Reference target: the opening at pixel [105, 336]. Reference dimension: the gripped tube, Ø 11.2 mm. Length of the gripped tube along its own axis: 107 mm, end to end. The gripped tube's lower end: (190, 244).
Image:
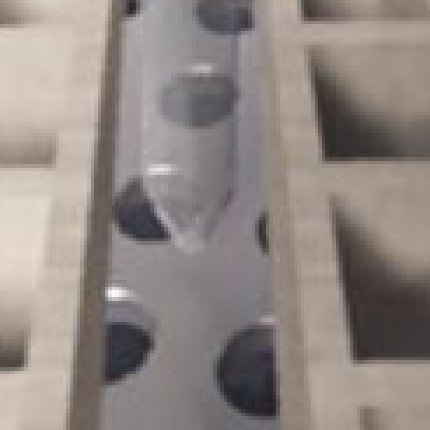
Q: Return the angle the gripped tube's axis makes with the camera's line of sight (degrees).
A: 42
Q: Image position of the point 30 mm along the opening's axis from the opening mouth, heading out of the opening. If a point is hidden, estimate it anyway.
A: (74, 142)
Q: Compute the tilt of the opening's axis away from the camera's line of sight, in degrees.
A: 40
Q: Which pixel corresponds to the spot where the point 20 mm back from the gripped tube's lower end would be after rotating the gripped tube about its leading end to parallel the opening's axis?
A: (175, 120)
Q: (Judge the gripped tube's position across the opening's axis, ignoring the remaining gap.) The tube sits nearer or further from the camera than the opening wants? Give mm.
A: Further, 8 mm.
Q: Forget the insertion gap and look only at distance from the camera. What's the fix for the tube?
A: Move it toward the camera.
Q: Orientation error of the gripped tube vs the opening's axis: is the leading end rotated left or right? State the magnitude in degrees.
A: 5° left
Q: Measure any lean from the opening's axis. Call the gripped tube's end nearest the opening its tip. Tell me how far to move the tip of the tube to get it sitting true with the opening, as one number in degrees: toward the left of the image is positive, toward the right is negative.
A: -5°
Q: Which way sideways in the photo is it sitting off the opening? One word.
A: right
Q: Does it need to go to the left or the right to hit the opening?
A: left
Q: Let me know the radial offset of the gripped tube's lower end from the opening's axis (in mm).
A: 14
